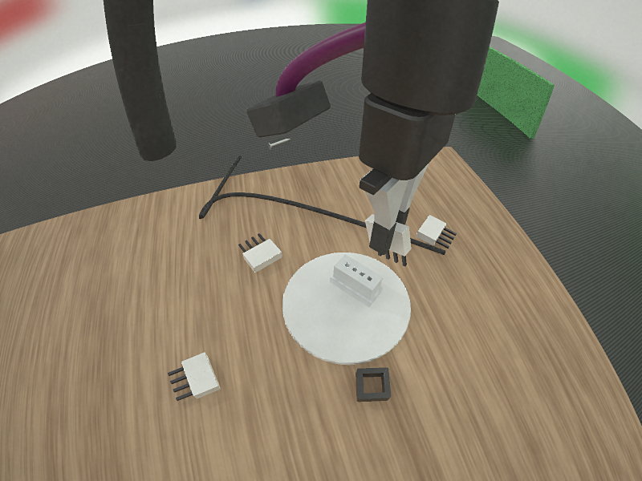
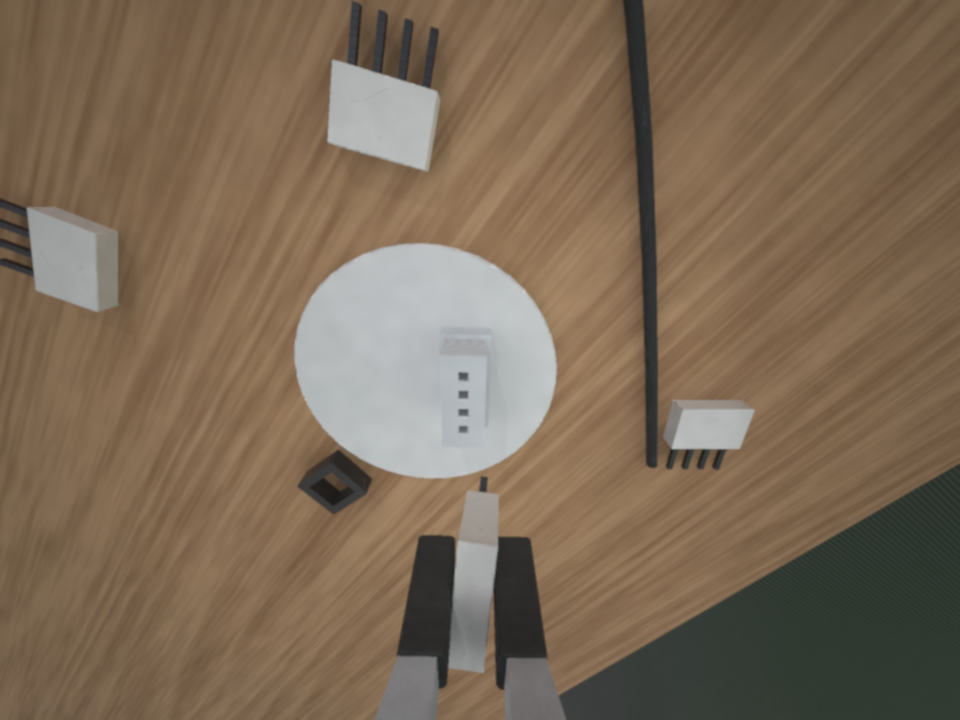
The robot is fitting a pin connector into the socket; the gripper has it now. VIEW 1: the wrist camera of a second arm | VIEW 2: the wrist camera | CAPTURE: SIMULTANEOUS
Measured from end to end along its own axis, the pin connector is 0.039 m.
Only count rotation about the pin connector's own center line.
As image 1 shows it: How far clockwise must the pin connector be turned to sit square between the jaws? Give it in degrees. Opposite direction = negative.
-4
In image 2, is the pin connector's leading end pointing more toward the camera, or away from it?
away
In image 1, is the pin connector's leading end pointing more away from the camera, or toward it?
away
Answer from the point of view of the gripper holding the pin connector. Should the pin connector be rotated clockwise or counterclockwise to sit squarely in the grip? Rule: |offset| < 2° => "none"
counterclockwise
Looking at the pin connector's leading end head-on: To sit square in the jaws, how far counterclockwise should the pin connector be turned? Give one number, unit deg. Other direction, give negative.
-4
